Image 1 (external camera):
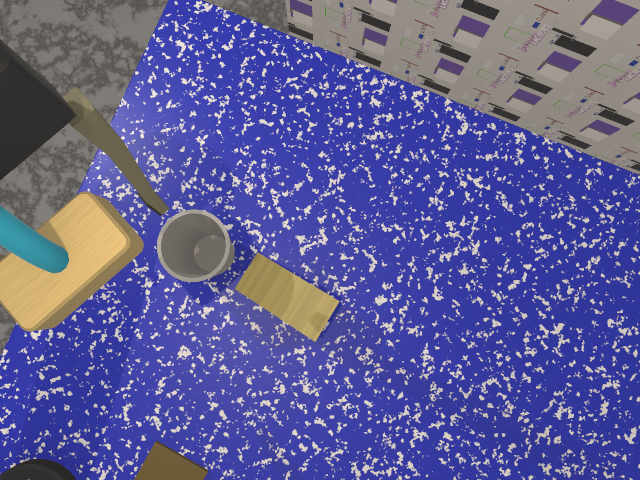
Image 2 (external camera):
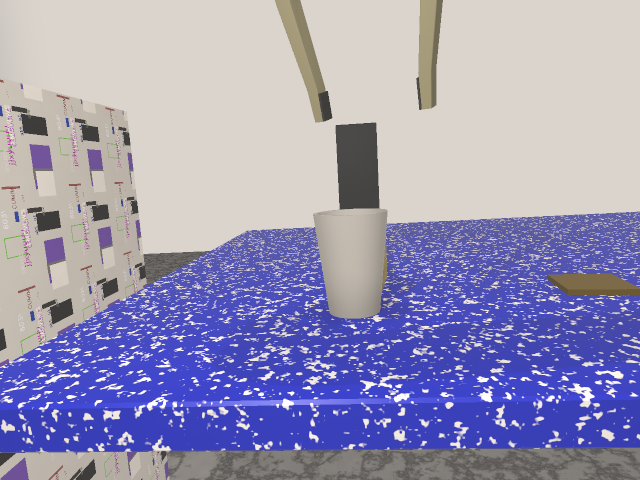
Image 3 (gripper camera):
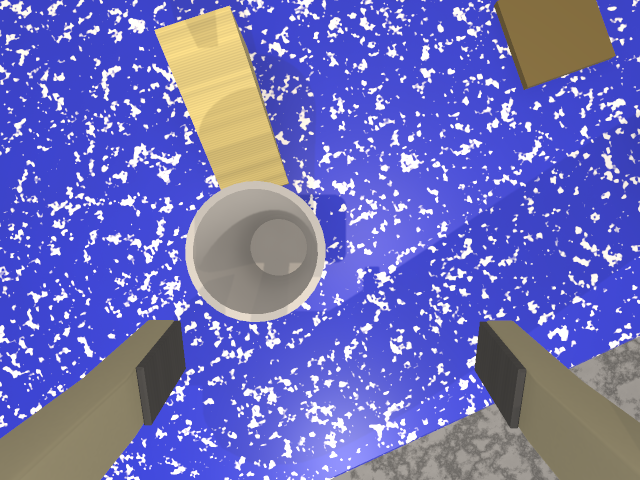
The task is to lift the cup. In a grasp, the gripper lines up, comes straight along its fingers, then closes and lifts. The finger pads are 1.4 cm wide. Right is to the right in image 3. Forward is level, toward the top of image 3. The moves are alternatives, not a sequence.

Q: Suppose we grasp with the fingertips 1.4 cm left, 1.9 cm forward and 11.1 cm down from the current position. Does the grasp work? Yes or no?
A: No

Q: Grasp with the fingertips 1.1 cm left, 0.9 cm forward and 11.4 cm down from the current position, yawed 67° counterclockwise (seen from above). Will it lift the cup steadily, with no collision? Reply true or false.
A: false

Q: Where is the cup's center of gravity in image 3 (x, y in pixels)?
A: (270, 248)

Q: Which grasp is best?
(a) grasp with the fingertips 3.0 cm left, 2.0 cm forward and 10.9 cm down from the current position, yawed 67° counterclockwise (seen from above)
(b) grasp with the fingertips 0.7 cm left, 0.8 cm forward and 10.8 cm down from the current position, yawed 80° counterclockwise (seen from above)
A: (a)

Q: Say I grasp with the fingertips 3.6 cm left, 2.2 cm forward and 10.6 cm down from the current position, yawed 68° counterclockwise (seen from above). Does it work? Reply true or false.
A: true

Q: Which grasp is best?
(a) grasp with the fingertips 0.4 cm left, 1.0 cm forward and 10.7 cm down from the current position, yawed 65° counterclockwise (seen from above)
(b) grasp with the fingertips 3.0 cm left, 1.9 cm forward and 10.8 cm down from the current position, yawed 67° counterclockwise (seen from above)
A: (b)

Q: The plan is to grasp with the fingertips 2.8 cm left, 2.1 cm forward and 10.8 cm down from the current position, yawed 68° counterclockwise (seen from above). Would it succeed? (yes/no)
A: yes

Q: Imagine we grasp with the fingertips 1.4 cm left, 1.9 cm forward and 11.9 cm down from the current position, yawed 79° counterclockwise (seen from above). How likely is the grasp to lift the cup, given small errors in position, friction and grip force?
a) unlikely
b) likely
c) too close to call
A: c

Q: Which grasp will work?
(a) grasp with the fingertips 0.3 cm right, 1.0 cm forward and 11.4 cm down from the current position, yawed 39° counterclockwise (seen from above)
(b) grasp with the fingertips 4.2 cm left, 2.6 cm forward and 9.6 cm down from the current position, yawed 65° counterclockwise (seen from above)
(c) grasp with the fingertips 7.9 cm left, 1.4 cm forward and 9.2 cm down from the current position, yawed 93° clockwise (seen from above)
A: (b)

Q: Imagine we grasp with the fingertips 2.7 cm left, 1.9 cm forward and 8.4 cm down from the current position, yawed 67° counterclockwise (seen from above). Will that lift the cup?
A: Yes.

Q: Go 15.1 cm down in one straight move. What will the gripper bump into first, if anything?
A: The cup
